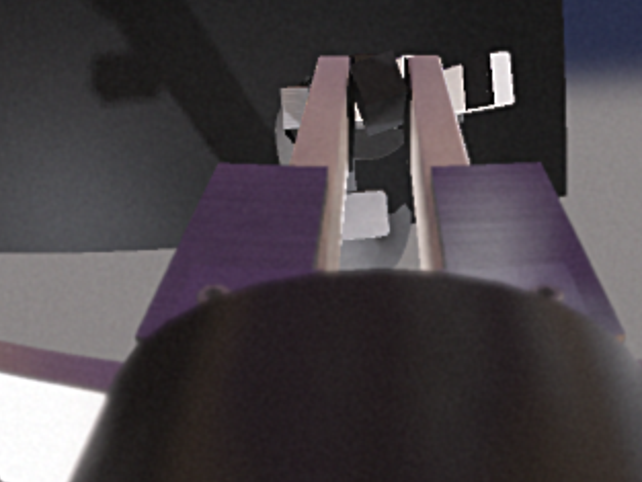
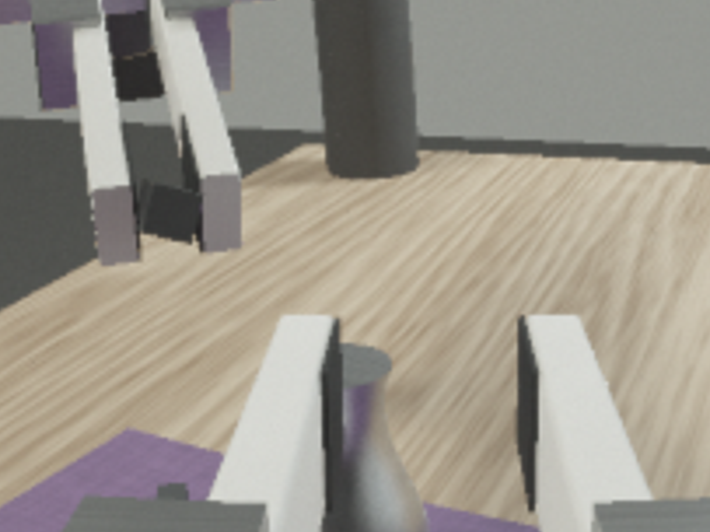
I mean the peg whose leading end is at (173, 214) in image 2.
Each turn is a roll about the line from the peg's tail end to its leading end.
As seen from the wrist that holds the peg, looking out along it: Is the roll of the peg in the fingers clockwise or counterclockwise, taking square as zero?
Counterclockwise
